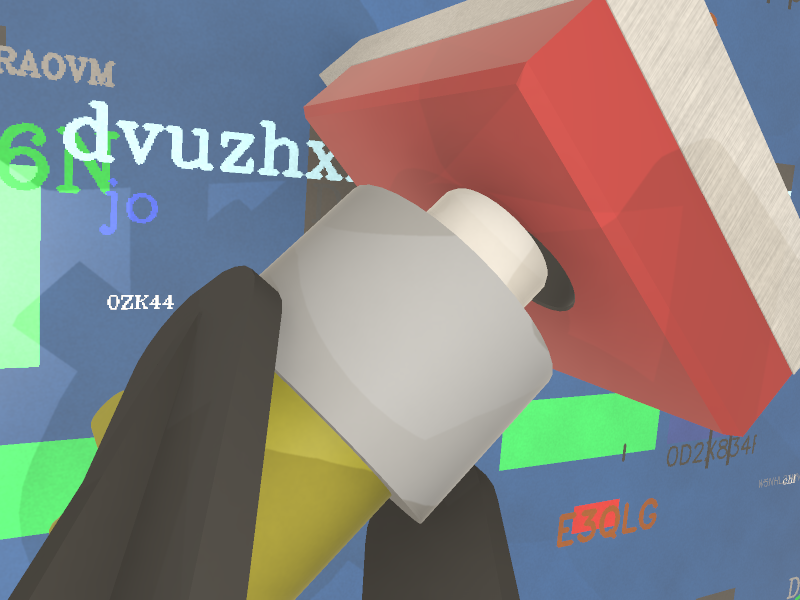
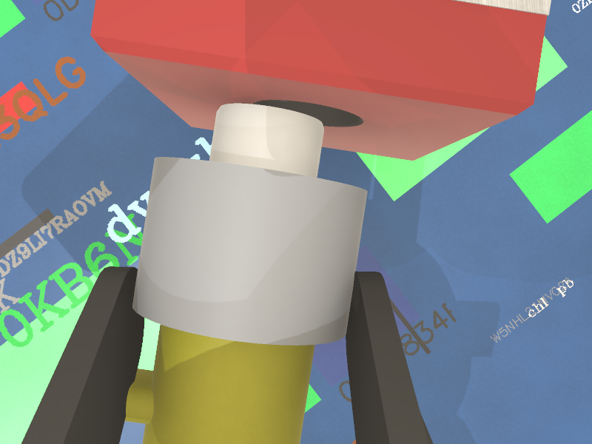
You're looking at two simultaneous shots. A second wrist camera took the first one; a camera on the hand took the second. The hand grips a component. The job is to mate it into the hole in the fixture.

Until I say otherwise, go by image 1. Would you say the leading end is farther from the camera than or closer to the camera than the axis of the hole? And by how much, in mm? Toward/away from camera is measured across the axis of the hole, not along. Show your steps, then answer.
Image 1: leading end at [496, 237], hole at [520, 261]
Image 2: leading end at [271, 116], hole at [307, 114]
Let g be the gap along the axis, d the offset away from image 1's camera, and s the offset to the right in image 1
s ≈ -5.7 mm
In image 1 it looks -0.2 mm out along the axis: 0.93 g + 0.38 d + 0.01 s = -0.2
In image 2 it looks -7.4 mm across the axis (right is positive): 0.49 d + 0.87 s = -7.4
Solving: g = 1.9 mm, d = -5.0 mm
=> closer, 5.0 mm
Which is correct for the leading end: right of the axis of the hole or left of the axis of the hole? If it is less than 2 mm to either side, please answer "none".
left
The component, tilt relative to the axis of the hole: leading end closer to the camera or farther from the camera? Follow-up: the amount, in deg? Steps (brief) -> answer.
If it were straight, the component would be seen about 68° from end-on
It's seen about 68° from end-on
Its tail end leans 68 - 68 = 0°
=> 0°
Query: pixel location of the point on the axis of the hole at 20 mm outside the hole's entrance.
[442, 342]
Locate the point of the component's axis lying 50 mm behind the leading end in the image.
[277, 458]
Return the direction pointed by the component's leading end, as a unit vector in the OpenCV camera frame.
[0.69, -0.68, 0.25]
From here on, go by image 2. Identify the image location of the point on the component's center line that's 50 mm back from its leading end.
[235, 353]
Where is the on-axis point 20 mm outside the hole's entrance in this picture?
[293, 207]
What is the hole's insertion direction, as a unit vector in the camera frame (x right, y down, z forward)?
[0.15, -0.99, 0.00]
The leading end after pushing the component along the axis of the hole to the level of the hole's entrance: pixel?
[272, 107]
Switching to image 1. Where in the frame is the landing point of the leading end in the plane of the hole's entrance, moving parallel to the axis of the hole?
[504, 230]
